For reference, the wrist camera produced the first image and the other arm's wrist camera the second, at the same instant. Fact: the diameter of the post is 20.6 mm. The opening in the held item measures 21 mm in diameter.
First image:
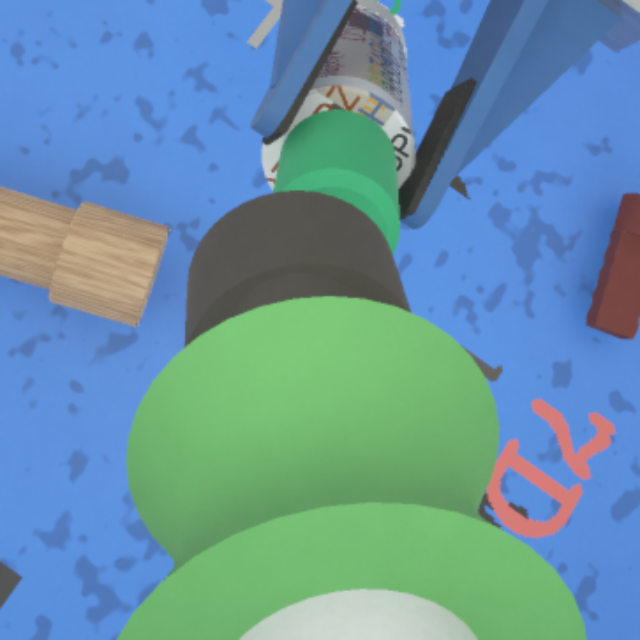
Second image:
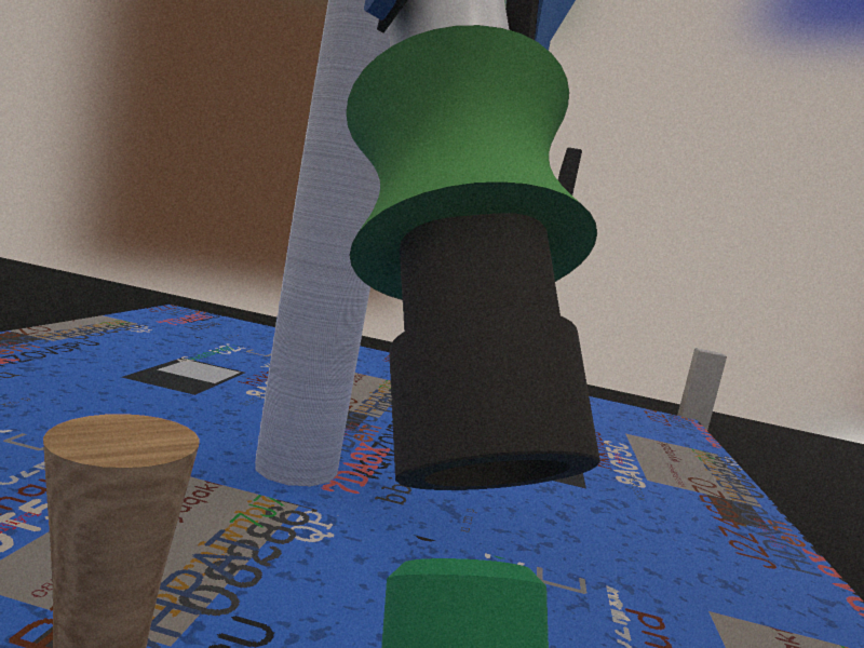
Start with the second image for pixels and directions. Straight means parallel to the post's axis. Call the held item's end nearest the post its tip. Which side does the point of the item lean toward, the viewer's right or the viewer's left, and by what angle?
The viewer's right, 6.5°
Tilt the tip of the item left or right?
Left
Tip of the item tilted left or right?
Right
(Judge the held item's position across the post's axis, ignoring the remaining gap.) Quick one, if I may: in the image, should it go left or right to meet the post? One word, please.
left
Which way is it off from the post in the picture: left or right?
Right
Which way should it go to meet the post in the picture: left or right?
Left
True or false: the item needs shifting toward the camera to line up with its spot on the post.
True
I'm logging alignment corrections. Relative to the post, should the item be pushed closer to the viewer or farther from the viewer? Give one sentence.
It should be pushed closer to the viewer.
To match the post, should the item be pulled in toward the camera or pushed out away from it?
Pulled in
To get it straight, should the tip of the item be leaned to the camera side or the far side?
Lean it 4.9° to the camera side.
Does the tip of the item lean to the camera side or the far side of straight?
It leans to the far side, by 4.9°.
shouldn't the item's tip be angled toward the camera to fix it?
yes
